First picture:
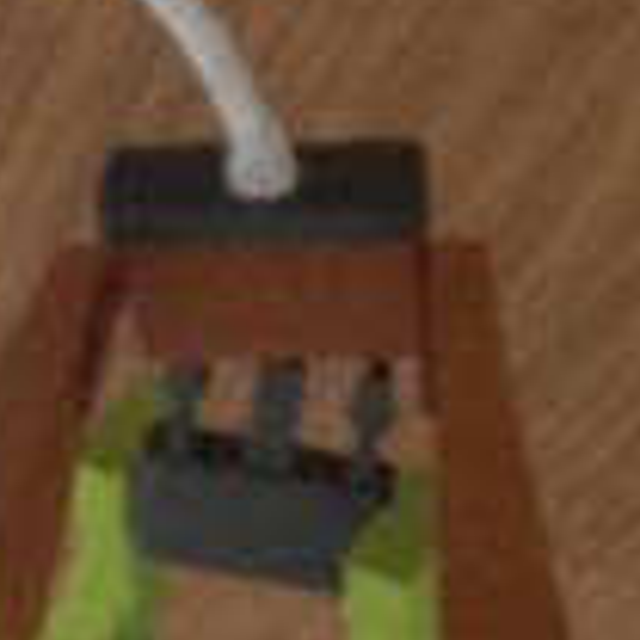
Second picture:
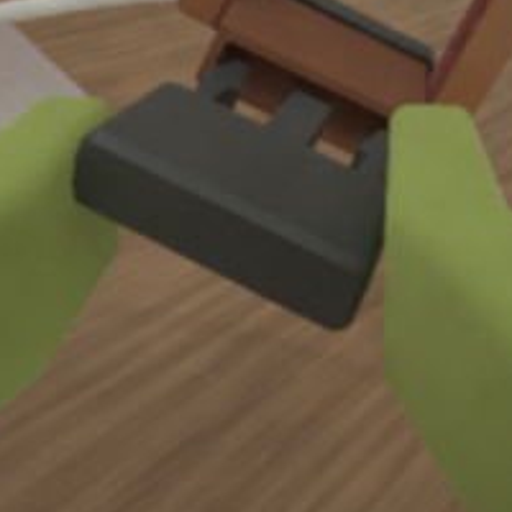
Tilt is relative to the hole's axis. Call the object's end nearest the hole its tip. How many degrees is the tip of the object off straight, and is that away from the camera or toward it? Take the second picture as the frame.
9°, away from the camera
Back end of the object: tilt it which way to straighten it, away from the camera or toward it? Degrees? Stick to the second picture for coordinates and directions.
Away from the camera, 9°
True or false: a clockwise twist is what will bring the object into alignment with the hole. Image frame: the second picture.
True
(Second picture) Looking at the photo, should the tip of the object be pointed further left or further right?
It should be pointed further left.
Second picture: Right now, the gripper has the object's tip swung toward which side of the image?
Right
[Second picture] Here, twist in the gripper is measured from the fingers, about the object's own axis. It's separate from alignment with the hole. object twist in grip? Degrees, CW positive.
+22°
